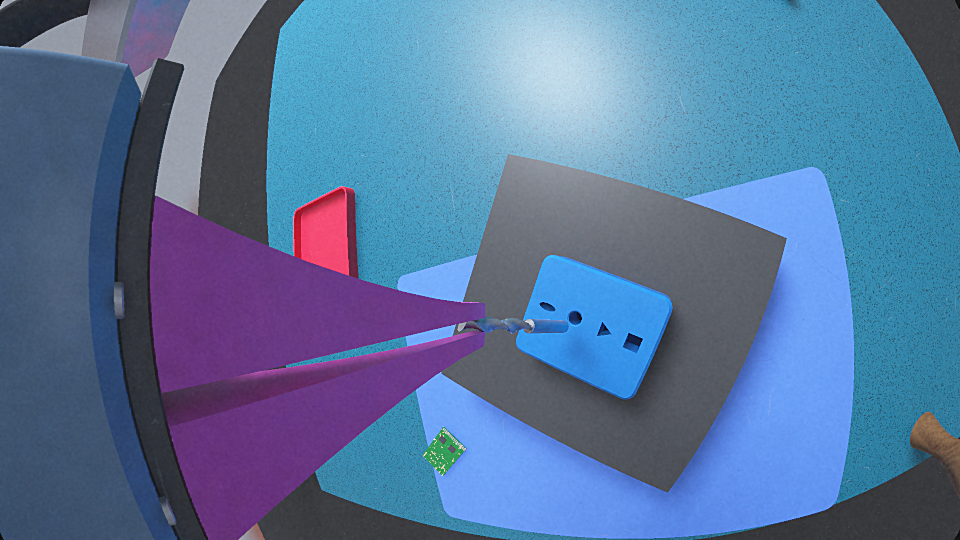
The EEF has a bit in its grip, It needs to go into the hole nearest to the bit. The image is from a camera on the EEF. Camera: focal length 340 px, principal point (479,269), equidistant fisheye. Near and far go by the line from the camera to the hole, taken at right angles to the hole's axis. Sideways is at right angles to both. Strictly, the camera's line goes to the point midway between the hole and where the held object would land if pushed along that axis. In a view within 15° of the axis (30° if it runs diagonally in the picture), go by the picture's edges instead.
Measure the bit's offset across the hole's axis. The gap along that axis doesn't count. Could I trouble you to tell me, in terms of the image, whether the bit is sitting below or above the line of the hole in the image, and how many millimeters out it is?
Below, 1.3 mm

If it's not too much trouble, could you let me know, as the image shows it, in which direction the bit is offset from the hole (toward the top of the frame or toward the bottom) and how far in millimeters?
Toward the bottom of the frame, 1.3 mm

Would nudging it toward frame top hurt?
No

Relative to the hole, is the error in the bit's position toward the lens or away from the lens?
Away from the lens

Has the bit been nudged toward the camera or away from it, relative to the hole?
Away from it

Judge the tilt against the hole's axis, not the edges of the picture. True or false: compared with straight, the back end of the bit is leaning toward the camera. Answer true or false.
false

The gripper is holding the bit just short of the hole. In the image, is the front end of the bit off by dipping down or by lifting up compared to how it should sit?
down

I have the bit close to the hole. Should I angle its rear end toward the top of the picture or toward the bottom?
Bottom
